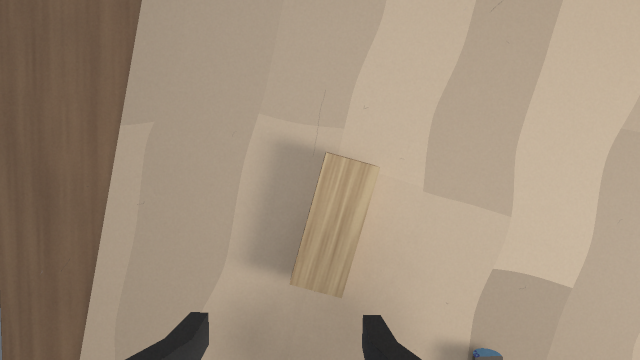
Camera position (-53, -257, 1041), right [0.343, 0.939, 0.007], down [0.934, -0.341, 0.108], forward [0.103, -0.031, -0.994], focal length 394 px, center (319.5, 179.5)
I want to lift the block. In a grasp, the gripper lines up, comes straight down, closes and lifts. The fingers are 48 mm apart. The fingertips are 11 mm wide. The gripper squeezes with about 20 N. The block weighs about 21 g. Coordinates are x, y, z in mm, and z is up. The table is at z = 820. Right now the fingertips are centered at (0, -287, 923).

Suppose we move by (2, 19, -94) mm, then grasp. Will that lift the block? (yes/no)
yes

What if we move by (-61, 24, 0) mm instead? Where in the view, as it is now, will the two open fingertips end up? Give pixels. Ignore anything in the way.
(208, 116) and (371, 120)

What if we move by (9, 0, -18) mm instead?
(231, 327) and (365, 329)
